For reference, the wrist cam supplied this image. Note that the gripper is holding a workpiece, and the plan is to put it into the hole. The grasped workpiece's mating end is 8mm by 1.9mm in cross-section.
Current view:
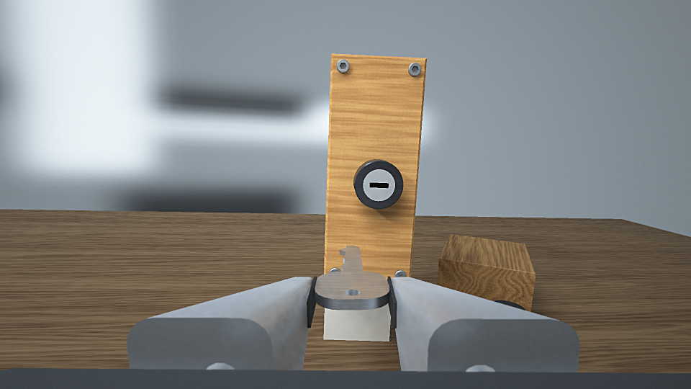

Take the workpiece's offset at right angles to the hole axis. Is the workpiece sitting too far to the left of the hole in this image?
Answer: Yes
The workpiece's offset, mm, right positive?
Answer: -13 mm
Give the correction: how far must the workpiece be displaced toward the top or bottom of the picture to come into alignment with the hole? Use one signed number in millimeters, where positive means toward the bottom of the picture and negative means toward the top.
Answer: -23 mm
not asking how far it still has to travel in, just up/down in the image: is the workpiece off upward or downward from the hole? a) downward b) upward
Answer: a
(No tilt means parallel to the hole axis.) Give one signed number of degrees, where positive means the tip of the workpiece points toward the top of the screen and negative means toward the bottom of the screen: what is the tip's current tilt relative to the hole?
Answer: -2
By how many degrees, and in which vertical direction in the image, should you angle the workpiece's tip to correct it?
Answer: 2° up
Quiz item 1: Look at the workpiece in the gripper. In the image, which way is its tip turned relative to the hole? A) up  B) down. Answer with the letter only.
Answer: B
